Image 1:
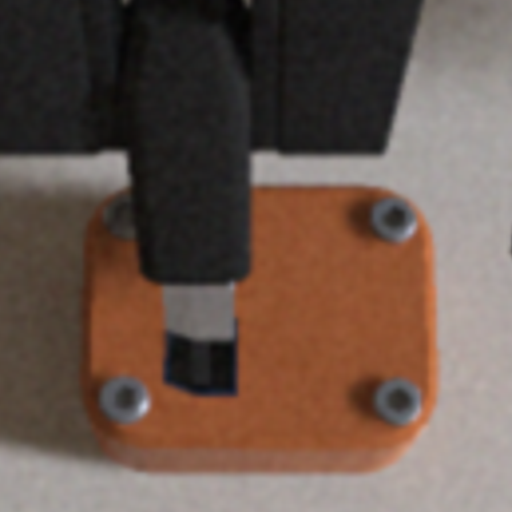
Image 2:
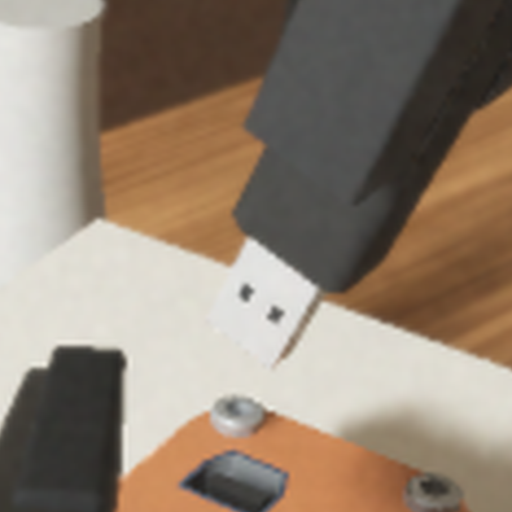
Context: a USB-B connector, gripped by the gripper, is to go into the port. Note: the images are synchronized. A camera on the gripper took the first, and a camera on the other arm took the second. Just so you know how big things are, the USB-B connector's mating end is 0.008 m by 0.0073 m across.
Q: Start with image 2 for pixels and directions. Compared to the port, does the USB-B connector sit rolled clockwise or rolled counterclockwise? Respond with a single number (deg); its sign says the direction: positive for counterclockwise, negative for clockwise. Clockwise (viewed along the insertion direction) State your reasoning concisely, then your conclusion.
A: Across its bottom, its midline runs from [224, 307] to [288, 356]
Matched to the port, that would run from [224, 307] to [288, 355]
So it's rolled about 0°
Answer: 0

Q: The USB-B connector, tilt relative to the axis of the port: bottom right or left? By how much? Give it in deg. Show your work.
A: Bottom at [256, 331]
10 mm back along its center line: [298, 255]
If it were straight, that would be at [266, 241]
The difference has a component of 33.0 px right
At about 10.78 px/mm, that's 33.0 / 10.78 = 3.1 mm
Its top leans asin(3.1 / 10) = 18° that way, so its bottom points left
Answer: left, 18 degrees

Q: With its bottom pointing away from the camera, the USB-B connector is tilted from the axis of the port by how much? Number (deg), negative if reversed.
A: 7
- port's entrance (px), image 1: [201, 356]
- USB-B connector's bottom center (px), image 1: [200, 309]
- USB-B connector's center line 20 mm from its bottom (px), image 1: [193, 182]
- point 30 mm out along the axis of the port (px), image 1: [201, 273]
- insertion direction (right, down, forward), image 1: [-0.04, 0.21, 0.98]
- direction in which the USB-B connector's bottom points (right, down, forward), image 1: [0.00, 0.52, 0.86]
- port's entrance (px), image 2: [238, 482]
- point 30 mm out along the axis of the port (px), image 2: [268, 227]
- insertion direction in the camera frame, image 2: [-0.03, 0.79, 0.62]
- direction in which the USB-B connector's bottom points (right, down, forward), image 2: [-0.31, 0.64, 0.70]
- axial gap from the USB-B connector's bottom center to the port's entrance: 18.5 mm
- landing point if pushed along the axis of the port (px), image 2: [239, 482]
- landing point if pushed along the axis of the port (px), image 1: [200, 357]

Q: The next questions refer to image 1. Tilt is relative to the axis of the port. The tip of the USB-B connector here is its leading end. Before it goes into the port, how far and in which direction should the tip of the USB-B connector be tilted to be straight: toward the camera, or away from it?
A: 19° away from the camera

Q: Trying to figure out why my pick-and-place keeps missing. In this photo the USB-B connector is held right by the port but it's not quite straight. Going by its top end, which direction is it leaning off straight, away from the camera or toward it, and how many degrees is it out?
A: Away from the camera, 19°
